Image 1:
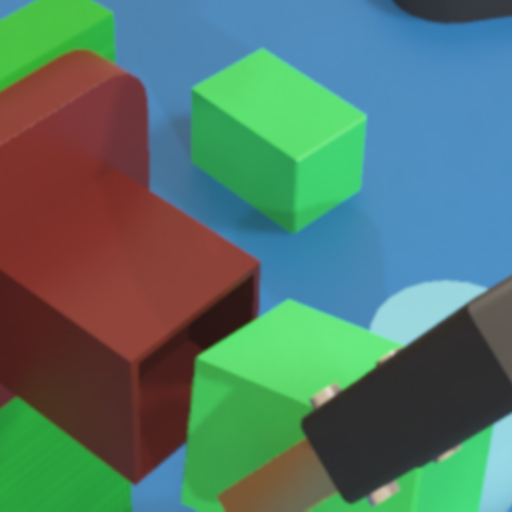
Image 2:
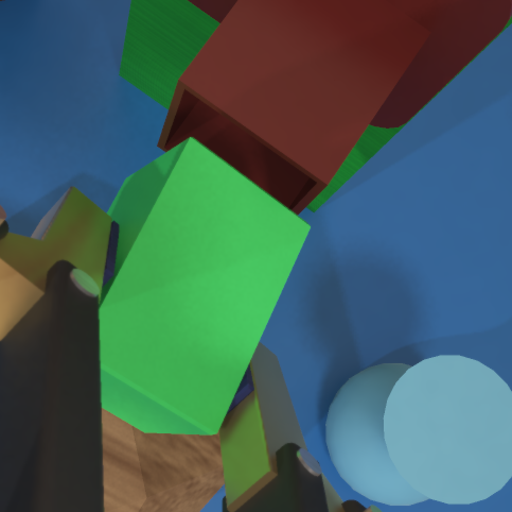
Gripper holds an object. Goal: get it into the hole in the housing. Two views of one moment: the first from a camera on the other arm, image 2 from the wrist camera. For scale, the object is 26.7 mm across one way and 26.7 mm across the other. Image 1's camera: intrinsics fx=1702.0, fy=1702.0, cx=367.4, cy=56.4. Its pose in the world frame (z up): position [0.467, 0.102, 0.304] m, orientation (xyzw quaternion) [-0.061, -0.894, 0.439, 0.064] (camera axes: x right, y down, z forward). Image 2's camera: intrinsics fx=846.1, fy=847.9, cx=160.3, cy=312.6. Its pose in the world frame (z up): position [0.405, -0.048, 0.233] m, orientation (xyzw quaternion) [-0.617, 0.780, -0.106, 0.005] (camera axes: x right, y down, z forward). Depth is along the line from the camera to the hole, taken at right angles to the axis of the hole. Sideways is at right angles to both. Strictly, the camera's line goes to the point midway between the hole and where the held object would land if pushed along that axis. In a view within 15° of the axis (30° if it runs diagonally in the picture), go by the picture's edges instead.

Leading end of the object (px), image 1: [233, 397]
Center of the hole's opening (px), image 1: [198, 373]
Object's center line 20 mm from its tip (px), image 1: [335, 441]
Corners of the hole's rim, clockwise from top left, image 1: [138, 363], [254, 272], [251, 382], [141, 474]
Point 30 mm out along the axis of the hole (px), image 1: [335, 469]
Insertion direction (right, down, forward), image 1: [-0.78, -0.42, 0.47]
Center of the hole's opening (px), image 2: [234, 163]
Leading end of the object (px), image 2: [215, 198]
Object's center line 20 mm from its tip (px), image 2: [168, 290]
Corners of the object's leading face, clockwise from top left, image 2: [131, 176], [193, 137], [307, 222], [233, 248]
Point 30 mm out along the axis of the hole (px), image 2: [141, 294]
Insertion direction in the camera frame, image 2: [0.56, -0.80, 0.21]
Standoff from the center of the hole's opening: 7 mm
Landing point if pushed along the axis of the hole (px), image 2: [236, 168]
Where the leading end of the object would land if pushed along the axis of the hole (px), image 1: [201, 375]
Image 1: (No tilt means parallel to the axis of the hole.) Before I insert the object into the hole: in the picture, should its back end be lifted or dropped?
Dropped
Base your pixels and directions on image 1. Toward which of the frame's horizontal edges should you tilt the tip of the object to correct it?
Toward the top edge
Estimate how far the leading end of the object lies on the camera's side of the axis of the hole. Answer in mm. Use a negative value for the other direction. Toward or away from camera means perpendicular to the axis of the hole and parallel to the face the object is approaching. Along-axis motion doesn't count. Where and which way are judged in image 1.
-1
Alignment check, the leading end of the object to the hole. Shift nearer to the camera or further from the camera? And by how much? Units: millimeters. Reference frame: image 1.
1 mm nearer
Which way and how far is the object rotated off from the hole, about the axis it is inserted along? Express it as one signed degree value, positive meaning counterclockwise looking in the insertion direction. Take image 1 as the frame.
-17°
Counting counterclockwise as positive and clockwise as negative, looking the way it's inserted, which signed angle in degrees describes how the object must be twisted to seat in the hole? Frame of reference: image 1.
17°
